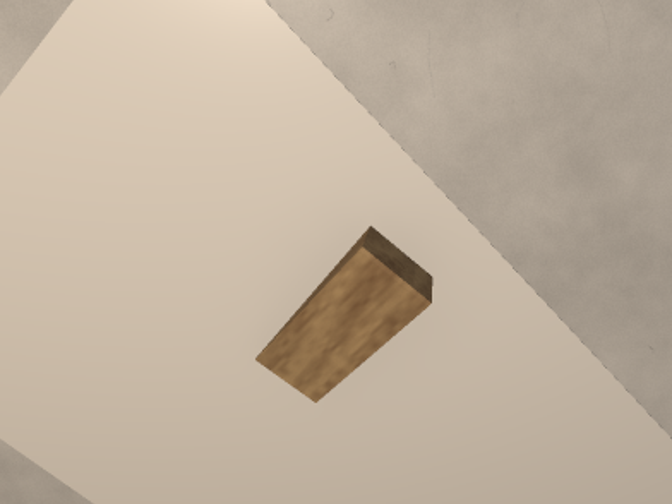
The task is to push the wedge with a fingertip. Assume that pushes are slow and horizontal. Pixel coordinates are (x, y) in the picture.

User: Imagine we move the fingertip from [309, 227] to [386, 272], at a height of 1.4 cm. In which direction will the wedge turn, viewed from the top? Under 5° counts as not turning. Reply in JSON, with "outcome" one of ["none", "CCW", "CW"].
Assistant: {"outcome": "CW"}
